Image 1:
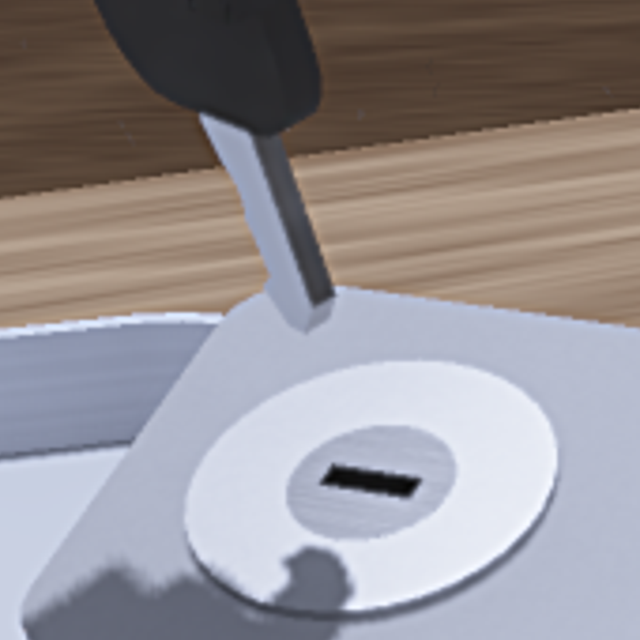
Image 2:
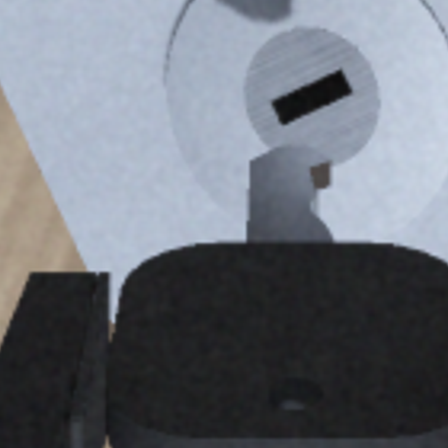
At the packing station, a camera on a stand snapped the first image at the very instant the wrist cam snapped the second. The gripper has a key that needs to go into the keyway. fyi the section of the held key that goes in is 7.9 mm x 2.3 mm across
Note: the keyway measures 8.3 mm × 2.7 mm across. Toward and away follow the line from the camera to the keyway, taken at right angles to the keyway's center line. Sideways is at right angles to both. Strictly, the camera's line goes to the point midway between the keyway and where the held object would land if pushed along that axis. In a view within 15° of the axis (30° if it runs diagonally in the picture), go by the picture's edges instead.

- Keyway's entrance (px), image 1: (371, 481)
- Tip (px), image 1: (309, 323)
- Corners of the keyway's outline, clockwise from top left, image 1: (332, 464), (424, 478), (410, 500), (318, 485)
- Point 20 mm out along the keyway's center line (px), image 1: (318, 289)
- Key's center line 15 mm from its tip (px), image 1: (248, 156)
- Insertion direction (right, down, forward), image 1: [0.10, 0.74, 0.66]
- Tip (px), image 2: (294, 158)
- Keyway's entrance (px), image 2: (311, 97)
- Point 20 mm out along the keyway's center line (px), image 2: (267, 181)
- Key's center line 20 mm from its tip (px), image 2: (294, 268)
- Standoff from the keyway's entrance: 16.2 mm
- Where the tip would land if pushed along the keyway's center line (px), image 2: (327, 91)
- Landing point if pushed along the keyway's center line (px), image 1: (352, 477)

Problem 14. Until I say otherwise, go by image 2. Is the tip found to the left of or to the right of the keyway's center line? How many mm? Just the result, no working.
1.2 mm right

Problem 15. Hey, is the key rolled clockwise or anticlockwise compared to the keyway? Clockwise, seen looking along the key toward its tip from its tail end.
Clockwise

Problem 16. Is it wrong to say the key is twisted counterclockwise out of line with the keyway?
Yes

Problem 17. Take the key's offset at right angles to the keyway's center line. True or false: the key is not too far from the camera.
True

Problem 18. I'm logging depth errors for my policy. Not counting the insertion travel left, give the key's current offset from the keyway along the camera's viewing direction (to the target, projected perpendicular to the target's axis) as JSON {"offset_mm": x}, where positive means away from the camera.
{"offset_mm": -1.3}

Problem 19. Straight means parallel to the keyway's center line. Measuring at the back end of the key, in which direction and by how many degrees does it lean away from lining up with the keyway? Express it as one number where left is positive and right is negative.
-11°

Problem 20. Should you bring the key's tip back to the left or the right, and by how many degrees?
The right, 11°

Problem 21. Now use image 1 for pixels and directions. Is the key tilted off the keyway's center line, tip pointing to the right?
Yes

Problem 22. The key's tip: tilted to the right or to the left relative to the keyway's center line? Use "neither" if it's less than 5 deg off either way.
neither
